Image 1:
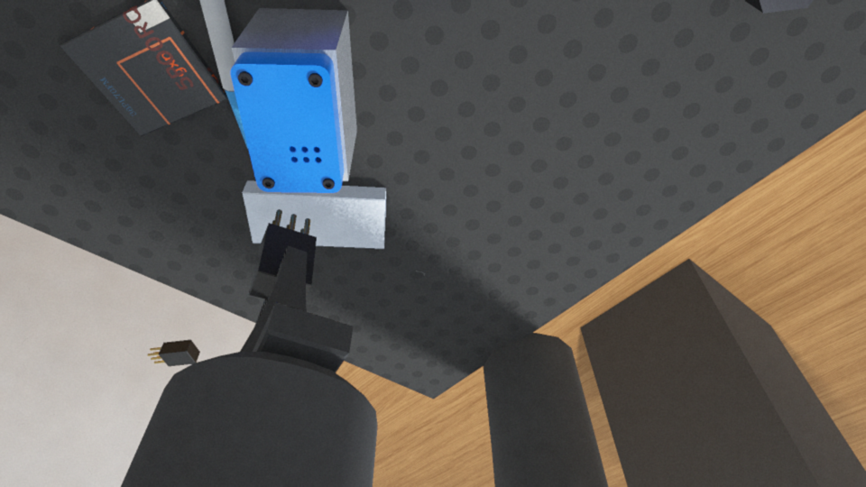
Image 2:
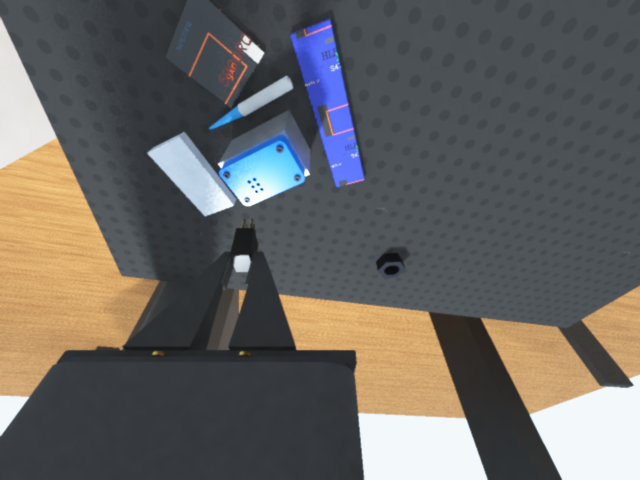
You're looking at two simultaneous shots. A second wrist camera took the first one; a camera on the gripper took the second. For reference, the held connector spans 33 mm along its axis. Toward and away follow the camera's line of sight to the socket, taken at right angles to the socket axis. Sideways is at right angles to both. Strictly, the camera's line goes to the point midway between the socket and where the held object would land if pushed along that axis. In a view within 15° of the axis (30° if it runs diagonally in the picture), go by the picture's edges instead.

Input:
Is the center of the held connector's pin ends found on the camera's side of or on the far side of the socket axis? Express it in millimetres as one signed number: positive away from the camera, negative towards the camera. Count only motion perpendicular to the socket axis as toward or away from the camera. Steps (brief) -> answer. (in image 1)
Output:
Image 1: leading end at [291, 221], socket at [305, 154]
Image 2: leading end at [250, 225], socket at [255, 185]
Let g be the gap along the axis, d the offset away from image 1's camera, and s the offset to the right in image 1
s ≈ 2.1 mm
In image 1 it looks 23.7 mm out along the axis: 0.56 g + 0.83 d - 0.01 s = 23.7
In image 2 it looks 4.3 mm across the axis (right is positive): -0.88 d + 0.48 s = 4.3
Solving: g = 47.9 mm, d = -3.7 mm
=> -3.7
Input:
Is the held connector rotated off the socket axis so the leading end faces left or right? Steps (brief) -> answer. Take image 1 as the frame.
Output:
Leading end at [291, 221]
10 mm back along its center line: [288, 239]
If it were straight, that would be at [286, 239]
The difference has a component of 2.1 px right
At about 3.05 px/mm, that's 2.1 / 3.05 = 0.7 mm
Its tail end leans asin(0.7 / 10) = 4° that way, so its leading end points left
=> Left
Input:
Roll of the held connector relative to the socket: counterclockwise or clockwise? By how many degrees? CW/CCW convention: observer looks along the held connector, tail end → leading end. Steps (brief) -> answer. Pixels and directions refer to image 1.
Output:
Across its leading end, its midline runs from [275, 216] to [307, 226]
Matched to the socket, that would run from [274, 221] to [308, 220]
So it's rolled about 26° clockwise
=> Clockwise, 26°
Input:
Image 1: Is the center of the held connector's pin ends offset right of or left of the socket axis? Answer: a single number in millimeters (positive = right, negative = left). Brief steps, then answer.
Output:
Leading end at [291, 221], socket at [305, 154]
Gap along the axis ≈ 47.7 mm
Pushed straight in, it lands at [312, 149]
Its miss has a component of 5.1 px right
Scale that way ≈ 2.45 px/mm
Offset = 5.1 / 2.45 = 2.1 mm
=> +2.1
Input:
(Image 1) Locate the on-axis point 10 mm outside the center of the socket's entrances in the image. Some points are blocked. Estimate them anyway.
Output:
[301, 168]
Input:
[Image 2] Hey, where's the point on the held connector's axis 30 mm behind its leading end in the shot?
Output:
[243, 259]
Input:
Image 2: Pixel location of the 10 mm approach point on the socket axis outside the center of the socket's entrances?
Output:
[253, 192]
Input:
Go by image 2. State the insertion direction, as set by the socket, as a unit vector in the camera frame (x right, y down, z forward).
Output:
[-0.01, -0.68, 0.73]
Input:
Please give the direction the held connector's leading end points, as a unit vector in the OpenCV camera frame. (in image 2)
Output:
[-0.04, -0.73, 0.68]
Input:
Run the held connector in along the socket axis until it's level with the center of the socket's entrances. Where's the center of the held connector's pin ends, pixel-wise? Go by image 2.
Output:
[260, 187]
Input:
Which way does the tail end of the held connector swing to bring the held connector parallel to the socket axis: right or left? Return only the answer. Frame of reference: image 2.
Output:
Left
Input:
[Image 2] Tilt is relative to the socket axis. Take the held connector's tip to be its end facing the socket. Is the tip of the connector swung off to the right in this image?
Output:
No.
